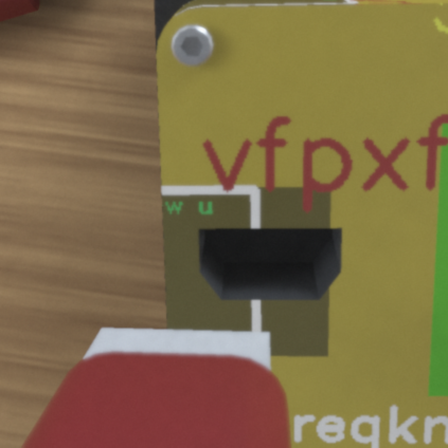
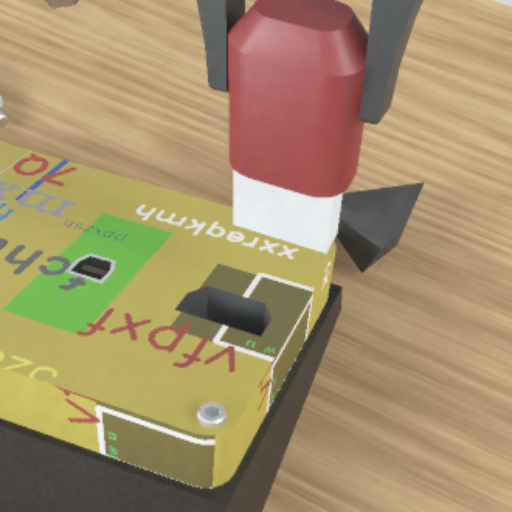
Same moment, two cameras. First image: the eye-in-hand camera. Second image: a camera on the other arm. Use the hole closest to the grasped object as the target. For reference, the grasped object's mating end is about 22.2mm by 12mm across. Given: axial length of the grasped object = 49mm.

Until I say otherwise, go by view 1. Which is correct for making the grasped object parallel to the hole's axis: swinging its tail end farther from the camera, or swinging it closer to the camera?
farther
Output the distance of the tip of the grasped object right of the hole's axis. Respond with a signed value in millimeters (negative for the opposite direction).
-11.4
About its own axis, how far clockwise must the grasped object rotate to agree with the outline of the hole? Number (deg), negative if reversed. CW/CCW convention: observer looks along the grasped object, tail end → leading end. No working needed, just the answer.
-1
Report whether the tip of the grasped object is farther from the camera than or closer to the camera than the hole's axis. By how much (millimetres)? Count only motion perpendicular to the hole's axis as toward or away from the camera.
farther, 5.8 mm
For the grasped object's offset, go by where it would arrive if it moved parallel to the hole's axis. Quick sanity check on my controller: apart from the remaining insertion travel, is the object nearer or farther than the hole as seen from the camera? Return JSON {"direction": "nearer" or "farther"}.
{"direction": "farther"}
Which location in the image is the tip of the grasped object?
(184, 373)
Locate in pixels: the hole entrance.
(270, 264)
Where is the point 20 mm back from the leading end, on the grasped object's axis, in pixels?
(168, 438)
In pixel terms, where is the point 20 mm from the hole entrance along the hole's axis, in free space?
(272, 321)
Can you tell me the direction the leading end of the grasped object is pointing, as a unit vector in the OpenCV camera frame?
[0.06, -0.12, 0.99]
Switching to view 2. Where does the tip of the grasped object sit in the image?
(289, 223)
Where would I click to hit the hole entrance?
(227, 308)
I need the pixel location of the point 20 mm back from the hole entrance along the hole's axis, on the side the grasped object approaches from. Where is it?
(231, 240)
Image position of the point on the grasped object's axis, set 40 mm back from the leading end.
(300, 58)
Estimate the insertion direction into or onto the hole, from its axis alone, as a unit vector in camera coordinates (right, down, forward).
[-0.10, 0.72, 0.68]
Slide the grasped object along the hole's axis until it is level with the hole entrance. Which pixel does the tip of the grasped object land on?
(279, 310)
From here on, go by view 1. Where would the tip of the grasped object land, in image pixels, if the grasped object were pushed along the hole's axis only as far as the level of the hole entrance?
(196, 293)
